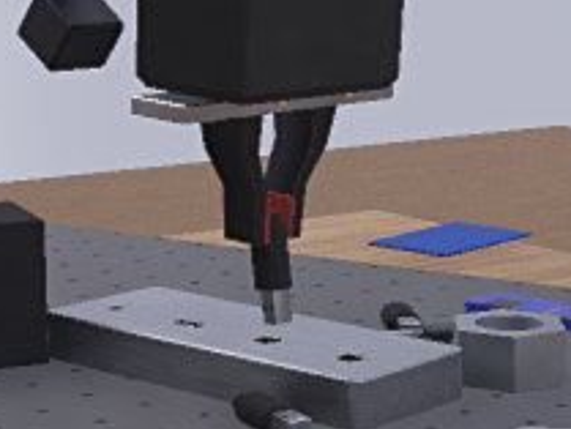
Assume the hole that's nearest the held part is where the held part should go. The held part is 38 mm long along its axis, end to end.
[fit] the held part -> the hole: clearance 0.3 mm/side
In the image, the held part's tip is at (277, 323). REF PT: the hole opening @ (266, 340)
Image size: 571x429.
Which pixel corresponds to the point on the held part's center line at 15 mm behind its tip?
(272, 280)

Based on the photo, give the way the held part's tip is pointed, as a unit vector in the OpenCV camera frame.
[0.09, 0.98, 0.17]

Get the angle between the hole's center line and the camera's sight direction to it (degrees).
76

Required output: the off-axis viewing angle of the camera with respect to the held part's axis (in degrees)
80

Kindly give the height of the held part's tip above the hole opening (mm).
9

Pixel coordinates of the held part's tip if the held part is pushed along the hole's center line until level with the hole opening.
(277, 348)

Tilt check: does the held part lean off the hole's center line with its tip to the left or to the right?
right

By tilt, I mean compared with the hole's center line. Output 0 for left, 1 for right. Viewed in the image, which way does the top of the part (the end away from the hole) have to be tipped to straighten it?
1

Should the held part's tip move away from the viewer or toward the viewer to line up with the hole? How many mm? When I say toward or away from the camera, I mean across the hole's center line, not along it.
Can't tell exactly from this view: probably between 4 mm toward and 13 mm away. I'd look again from closer, or from another side.

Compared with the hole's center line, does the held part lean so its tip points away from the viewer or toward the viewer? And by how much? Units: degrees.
Can't tell exactly from this view: probably between 29° toward and 0°. A closer look or another angle would help.

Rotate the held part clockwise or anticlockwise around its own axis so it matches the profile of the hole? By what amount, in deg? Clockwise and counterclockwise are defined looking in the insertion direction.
Unclear from this view: probably between 31° clockwise and 24° anticlockwise. I'd look again from closer, or from another side.

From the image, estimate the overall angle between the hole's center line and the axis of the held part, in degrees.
7
